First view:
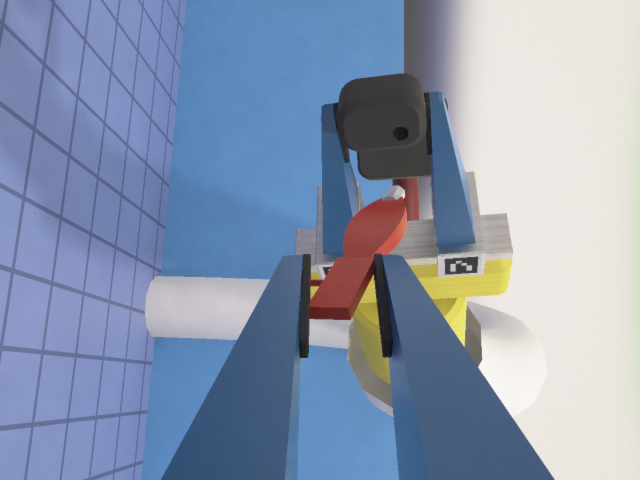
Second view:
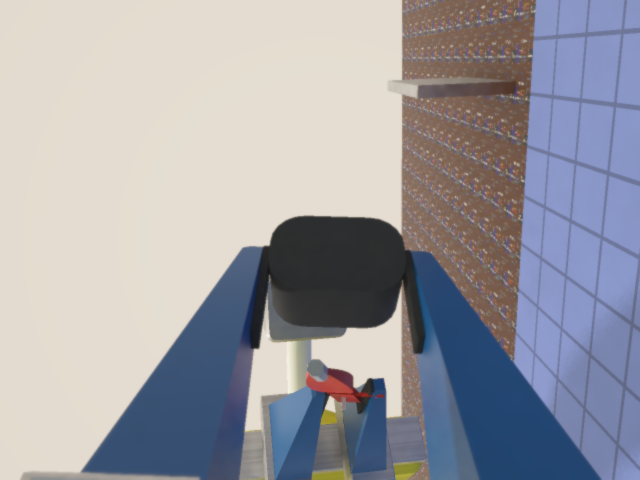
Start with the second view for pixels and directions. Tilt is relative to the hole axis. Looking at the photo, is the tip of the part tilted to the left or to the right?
To the left.
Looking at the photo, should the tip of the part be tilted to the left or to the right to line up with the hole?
To the right.
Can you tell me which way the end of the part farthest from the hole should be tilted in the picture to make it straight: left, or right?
Left
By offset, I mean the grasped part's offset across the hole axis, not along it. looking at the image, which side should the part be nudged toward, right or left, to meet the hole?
left
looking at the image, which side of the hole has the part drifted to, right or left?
right
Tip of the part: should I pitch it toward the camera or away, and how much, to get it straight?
Away, 14.6°
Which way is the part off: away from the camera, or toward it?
toward
